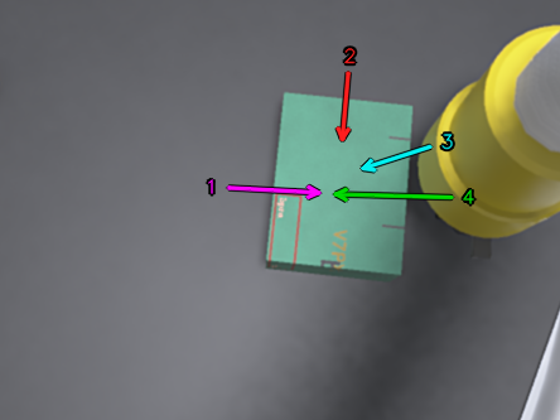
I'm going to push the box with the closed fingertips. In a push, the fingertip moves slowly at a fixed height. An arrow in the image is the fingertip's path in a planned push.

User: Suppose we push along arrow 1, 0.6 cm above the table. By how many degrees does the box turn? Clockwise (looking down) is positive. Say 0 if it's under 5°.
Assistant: 0
